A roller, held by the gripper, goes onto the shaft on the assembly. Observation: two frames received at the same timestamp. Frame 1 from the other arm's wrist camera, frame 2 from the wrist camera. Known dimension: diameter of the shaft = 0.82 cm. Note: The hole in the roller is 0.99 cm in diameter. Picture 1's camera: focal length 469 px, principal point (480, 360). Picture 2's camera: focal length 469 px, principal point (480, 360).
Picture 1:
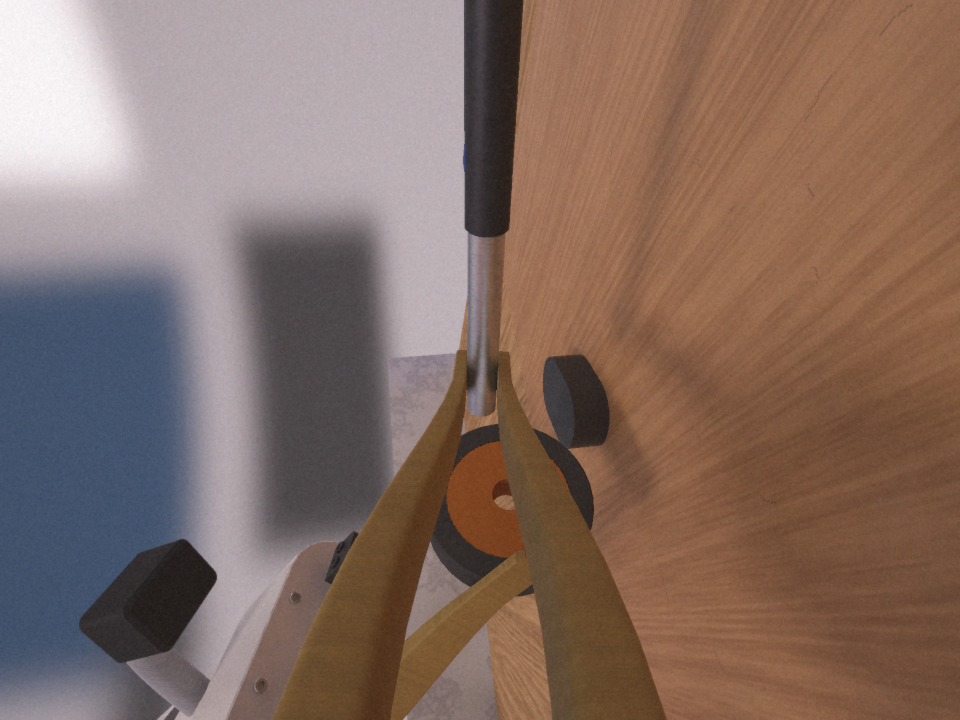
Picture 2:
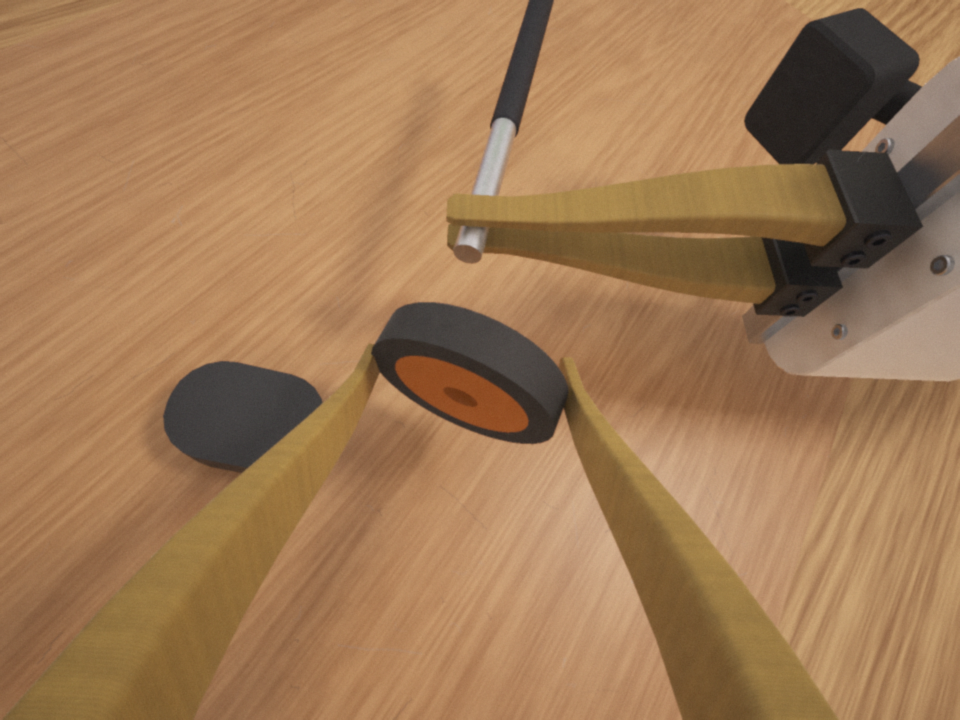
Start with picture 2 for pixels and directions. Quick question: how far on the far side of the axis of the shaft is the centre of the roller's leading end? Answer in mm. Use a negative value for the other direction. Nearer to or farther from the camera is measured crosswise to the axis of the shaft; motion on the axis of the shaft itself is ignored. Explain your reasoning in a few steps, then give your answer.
Picture 2: leading end at (477, 361), shaft at (467, 254)
Picture 1: leading end at (508, 494), shaft at (481, 406)
Let g be the gap along the axis, d the offset away from picture 2's camera, and s the offset to the right in picture 2
s ≈ 10.3 mm
In picture 2 it looks 26.2 mm out along the axis: 0.8 g + 0.6 d - 0.03 s = 26.2
In picture 1 it looks 9.0 mm across the axis (right is positive): 0.99 d + 0.11 s = 9.0
Solving: g = 27.2 mm, d = 7.9 mm
=> 7.9
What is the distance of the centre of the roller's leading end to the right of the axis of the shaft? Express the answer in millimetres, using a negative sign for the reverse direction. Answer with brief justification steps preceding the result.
Leading end at (477, 361), shaft at (467, 254)
Gap along the axis ≈ 27.2 mm
Pushed straight on, it lands at (497, 280)
Its miss has a component of 36.1 px to the right
Scale that way ≈ 3.49 px/mm
Offset = 36.1 / 3.49 = 10.3 mm
=> 10.3
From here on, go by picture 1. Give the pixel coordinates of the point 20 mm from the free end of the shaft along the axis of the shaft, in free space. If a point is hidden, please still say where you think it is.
(479, 453)
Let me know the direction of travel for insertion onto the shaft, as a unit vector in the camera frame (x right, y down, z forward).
[0.02, -0.78, -0.62]
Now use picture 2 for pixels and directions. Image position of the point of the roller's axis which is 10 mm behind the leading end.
(462, 392)
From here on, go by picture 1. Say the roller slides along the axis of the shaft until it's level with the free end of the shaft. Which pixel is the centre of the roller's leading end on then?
(514, 432)
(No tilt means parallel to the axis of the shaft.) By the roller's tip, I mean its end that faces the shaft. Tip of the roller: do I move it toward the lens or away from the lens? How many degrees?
Away from the lens, 11°
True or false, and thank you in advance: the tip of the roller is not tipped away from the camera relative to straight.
True
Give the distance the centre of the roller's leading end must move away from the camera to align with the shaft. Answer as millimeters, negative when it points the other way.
9.0
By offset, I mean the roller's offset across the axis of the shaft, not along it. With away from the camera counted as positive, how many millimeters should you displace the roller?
9.0 mm
